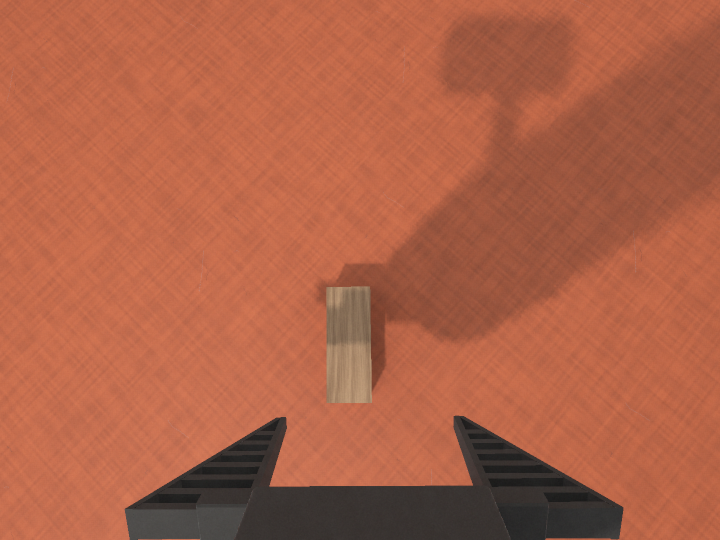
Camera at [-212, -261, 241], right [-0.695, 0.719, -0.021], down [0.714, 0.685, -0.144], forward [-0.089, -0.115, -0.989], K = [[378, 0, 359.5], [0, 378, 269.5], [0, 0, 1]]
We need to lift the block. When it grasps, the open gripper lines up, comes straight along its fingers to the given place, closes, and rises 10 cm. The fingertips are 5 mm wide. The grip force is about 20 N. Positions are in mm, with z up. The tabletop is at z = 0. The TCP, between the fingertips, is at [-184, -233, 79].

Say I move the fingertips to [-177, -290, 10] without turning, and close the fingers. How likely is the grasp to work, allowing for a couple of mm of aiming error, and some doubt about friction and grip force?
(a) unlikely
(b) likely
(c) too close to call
a
